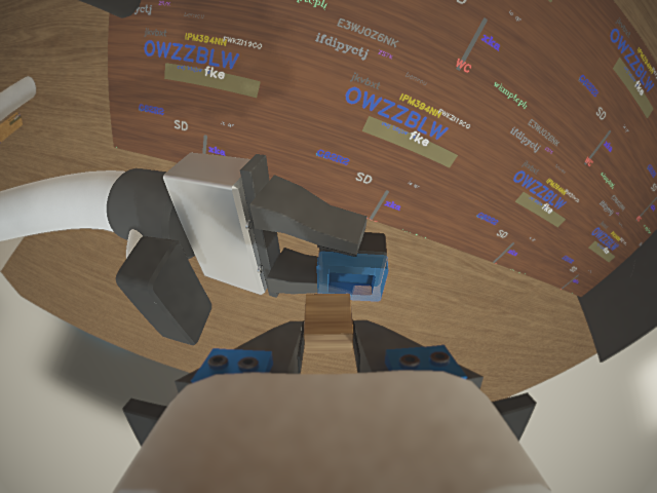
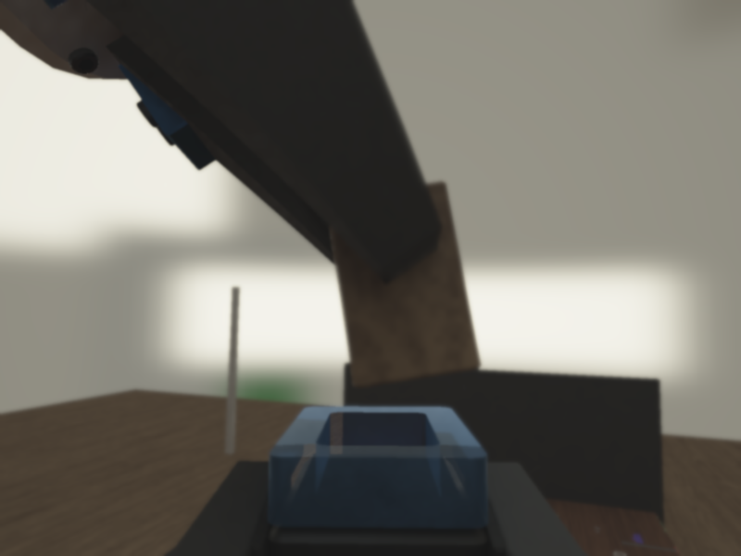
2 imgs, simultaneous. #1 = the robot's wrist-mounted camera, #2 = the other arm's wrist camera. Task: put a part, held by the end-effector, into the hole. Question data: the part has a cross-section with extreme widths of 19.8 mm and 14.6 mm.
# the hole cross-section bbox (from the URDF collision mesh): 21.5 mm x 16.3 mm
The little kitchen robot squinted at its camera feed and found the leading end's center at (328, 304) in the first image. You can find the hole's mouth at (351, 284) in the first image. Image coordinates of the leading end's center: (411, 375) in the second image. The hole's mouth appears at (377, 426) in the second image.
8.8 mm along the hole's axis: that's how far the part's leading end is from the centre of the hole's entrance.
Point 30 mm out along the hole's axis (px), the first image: (348, 343)
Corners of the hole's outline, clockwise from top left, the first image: (328, 272), (376, 275), (371, 295), (327, 293)
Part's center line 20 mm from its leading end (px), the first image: (328, 340)
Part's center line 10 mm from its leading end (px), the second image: (398, 300)
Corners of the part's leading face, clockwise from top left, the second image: (357, 381), (453, 365), (483, 368), (353, 389)
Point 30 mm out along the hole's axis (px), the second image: (377, 228)
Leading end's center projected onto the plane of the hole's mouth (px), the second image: (411, 444)
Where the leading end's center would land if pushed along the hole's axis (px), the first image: (329, 288)
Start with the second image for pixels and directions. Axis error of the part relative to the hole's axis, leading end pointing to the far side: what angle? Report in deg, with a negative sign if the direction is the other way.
-5
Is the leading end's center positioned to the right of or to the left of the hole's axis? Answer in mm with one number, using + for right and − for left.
4.7
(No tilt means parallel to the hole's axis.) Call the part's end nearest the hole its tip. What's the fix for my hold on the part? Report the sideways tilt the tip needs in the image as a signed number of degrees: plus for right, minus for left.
-9°
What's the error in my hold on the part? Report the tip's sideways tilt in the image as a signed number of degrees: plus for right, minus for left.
9°
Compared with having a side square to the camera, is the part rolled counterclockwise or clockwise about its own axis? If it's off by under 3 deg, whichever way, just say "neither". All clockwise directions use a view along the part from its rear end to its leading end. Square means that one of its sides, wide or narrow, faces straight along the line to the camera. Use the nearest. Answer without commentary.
Counterclockwise
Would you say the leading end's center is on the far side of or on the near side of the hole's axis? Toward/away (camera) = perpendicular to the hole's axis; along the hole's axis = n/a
Near side
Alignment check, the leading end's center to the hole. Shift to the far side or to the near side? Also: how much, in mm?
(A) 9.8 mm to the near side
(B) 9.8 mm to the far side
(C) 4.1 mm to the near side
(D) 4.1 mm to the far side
B
